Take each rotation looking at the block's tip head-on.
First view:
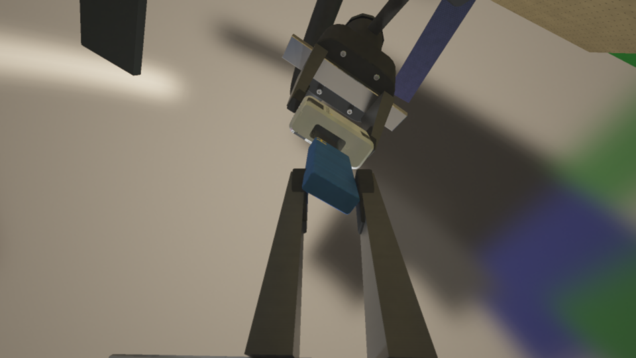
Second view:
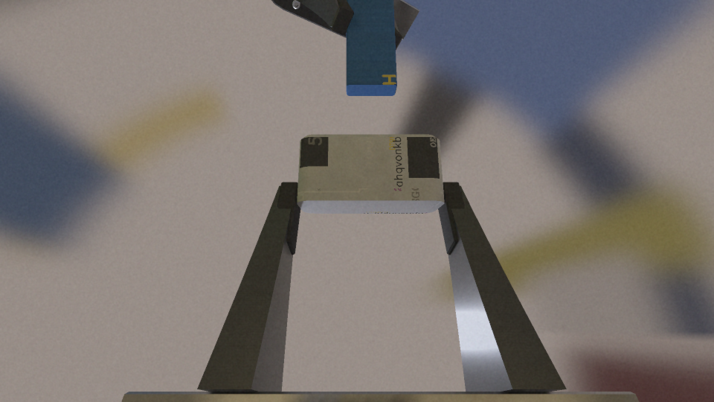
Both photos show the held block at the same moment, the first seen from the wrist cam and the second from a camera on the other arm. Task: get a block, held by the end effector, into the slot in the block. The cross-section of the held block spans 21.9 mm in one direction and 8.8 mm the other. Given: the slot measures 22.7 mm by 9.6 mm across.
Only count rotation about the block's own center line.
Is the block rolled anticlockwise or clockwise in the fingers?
Anticlockwise
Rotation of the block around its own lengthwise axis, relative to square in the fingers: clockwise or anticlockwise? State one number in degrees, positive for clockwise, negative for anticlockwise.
-32
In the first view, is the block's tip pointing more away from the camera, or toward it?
Away
